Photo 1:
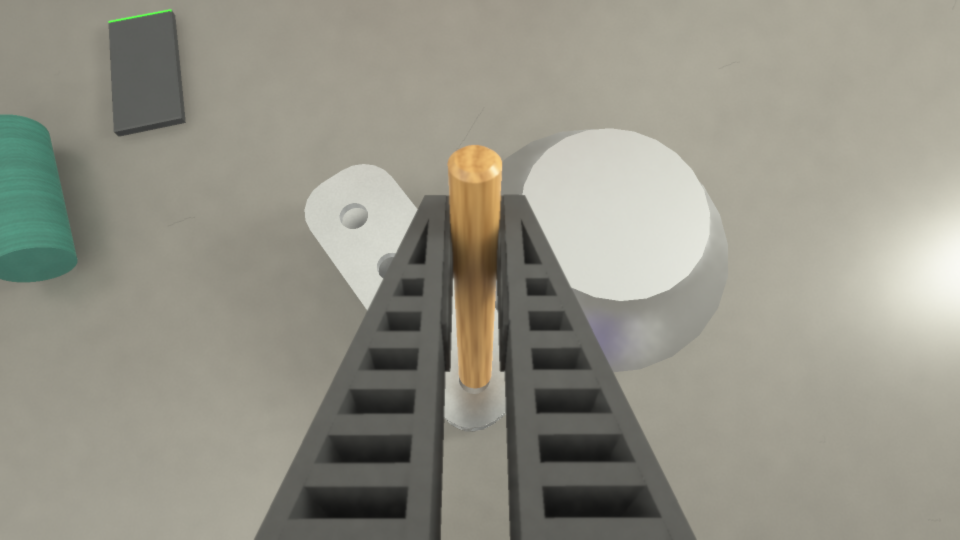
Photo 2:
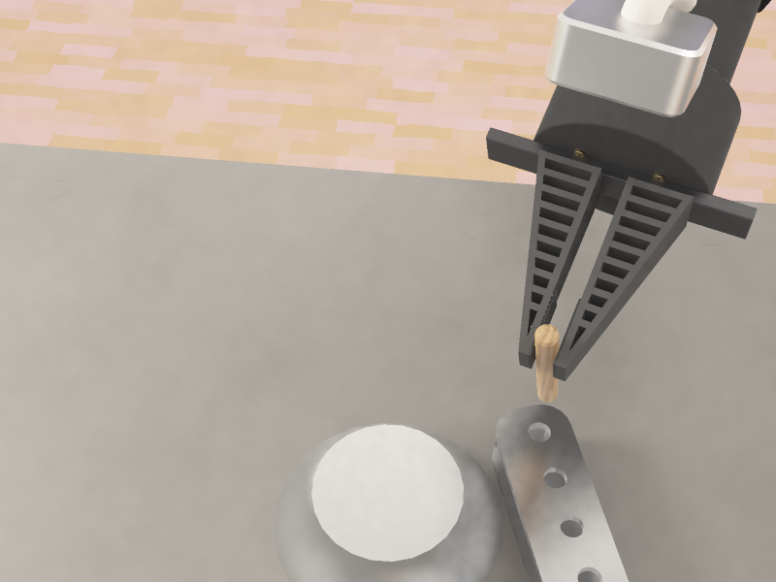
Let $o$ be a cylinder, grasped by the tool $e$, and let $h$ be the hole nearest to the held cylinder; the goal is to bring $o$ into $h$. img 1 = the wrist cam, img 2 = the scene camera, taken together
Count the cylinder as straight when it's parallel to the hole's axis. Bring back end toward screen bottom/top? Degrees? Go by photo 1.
Toward screen bottom, 18°
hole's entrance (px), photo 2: [539, 432]
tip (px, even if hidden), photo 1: [475, 375]
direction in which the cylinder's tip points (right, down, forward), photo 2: [0.15, 0.37, 0.92]
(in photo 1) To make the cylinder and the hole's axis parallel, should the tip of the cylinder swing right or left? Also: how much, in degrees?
0°
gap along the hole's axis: 28.8 mm
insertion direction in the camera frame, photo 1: [0.00, 0.33, 0.94]
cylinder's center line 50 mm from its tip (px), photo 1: [474, 268]
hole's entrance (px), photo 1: [474, 377]
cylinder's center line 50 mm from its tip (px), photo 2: [547, 359]
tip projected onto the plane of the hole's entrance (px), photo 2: [541, 426]
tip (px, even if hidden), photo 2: [547, 393]
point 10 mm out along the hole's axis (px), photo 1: [474, 373]
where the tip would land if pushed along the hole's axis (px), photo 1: [475, 387]
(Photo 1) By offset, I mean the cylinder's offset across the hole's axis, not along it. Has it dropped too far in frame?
Yes
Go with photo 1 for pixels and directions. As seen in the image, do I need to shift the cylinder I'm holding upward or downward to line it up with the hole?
upward
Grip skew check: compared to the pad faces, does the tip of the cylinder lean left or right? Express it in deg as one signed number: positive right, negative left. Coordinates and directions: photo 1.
0
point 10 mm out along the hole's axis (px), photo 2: [541, 420]
